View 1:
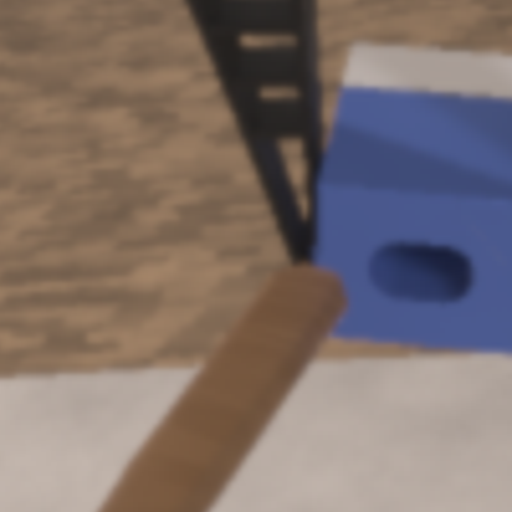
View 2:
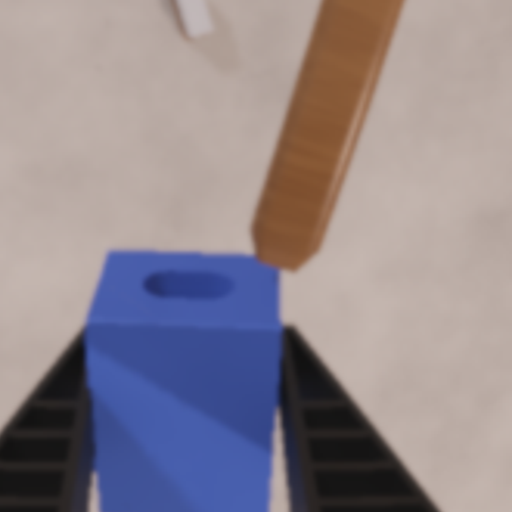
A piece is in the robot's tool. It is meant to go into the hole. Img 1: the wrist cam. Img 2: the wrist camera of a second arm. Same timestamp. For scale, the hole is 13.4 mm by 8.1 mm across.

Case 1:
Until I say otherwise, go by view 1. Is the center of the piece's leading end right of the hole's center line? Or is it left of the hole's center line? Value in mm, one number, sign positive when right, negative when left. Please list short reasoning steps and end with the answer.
Leading end at [319, 278], hole at [421, 272]
Gap along the axis ≈ 3.9 mm
Pushed straight in, it lands at [322, 264]
Its miss has a component of 99.2 px left
Scale that way ≈ 7.96 px/mm
Offset = 99.2 / 7.96 = 12.5 mm
=> -12.5

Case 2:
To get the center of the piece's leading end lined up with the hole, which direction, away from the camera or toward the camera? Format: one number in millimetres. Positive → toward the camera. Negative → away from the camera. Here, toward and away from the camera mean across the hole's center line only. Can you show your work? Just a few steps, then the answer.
View 1: leading end at [319, 278], hole at [421, 272]
View 2: leading end at [276, 263], hole at [188, 284]
Let g be the gap along the axis, d the offset away from view 1's camera, and s the offset to the right in view 1
s ≈ -12.5 mm
In view 1 it looks 2.1 mm out along the axis: 0.45 g + 0.89 d + 0.06 s = 2.1
In view 2 it looks 2.9 mm out along the axis: 0.87 g + 0.48 d + 0.09 s = 2.9
Solving: g = 4.0 mm, d = 1.2 mm
=> 1.2

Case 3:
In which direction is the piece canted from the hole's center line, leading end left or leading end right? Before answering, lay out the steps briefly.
Leading end at [319, 278]
30 mm back along its center line: [221, 414]
If it were straight, that would be at [290, 403]
The difference has a component of 67.1 px left
At about 9.14 px/mm, that's 67.1 / 9.14 = 7.3 mm
Its tail end leans asin(7.3 / 30) = 14° that way, so its leading end points right
=> right

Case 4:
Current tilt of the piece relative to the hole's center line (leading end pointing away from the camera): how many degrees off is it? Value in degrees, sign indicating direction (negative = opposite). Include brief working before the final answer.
Leading end at [319, 278]
30 mm back along its center line: [221, 414]
If it were straight, that would be at [290, 403]
The difference has a component of 28.4 px away from the camera
At about 7.73 px/mm, that's 28.4 / 7.73 = 3.7 mm
Its tail end leans asin(3.7 / 30) = 7° that way, so its leading end points toward the camera
=> -7

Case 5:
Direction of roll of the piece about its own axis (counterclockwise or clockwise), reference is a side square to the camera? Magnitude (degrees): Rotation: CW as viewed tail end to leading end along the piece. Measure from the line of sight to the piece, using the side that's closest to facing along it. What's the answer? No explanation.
counterclockwise, 26°
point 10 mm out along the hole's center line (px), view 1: [417, 310]
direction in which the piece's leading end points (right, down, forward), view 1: [0.49, -0.63, 0.61]
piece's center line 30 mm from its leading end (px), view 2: [342, 63]
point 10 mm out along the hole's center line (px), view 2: [188, 222]
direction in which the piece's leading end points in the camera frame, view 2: [-0.26, 0.86, 0.45]
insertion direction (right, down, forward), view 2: [0.00, 0.85, 0.53]
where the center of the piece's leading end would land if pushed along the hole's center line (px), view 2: [275, 288]
